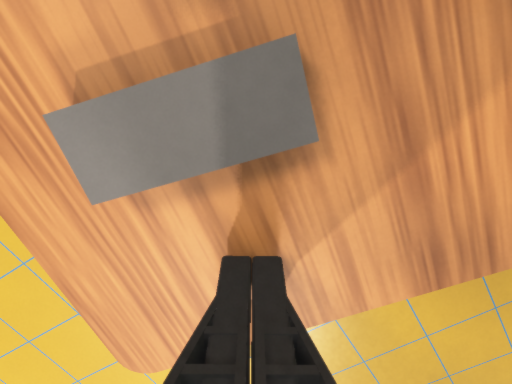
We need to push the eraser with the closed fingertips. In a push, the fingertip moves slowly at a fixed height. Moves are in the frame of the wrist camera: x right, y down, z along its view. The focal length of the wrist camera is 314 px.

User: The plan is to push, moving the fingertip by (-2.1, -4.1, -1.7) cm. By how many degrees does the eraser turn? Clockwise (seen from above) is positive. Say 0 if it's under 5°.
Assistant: 17

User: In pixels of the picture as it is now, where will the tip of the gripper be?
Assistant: (161, 130)
